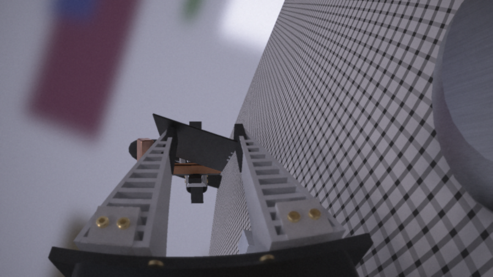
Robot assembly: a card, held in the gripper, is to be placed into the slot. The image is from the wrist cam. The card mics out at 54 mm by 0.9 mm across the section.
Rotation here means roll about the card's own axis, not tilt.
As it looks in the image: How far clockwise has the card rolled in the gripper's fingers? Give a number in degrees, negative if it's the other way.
18.9
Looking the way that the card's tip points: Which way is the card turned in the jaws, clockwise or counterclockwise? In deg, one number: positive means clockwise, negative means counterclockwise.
18.9
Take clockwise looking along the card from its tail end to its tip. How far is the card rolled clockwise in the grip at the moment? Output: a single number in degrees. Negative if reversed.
18.9
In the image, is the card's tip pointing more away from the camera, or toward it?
Away
